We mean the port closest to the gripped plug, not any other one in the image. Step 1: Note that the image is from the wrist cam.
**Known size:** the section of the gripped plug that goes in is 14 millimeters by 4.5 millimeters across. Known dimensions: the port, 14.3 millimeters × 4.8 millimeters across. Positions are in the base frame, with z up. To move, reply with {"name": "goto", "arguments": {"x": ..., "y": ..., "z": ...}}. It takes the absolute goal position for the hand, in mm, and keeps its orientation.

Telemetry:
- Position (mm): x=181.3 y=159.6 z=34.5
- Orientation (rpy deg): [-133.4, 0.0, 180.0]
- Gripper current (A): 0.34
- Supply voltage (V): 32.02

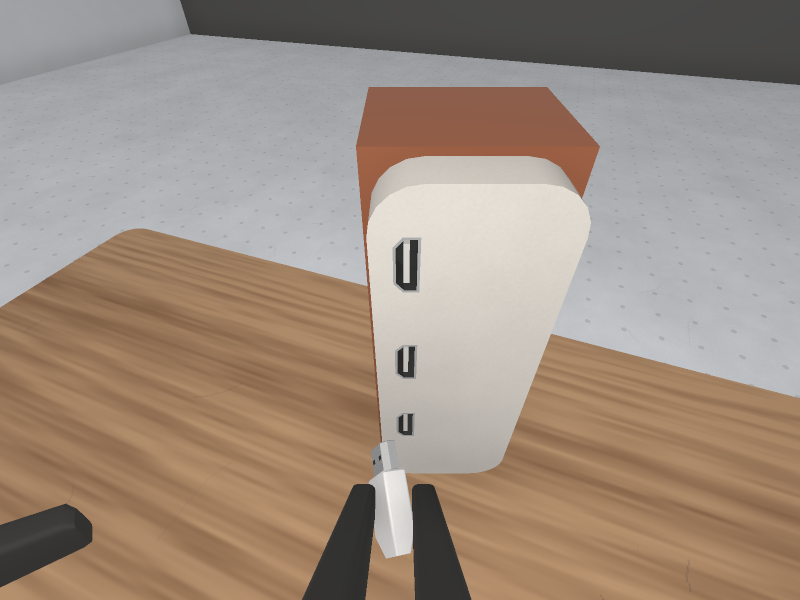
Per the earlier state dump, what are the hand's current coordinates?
x=181.3 y=159.6 z=34.5
